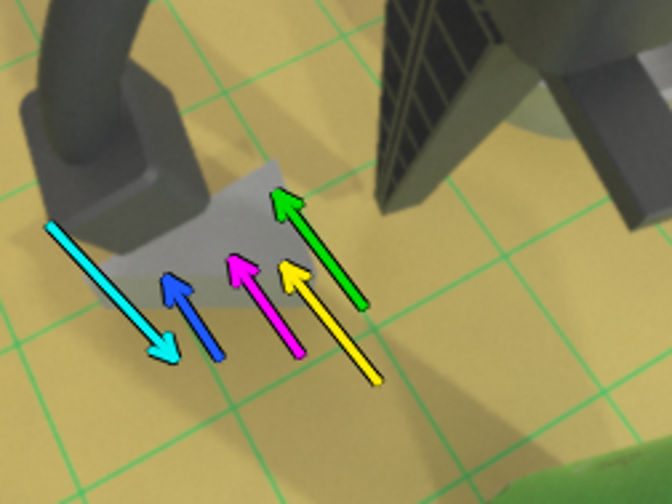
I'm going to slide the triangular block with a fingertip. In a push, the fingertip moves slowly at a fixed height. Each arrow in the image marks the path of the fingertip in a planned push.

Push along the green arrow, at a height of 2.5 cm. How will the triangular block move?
It slides, and turns counterclockwise by about 10° (seen from above).
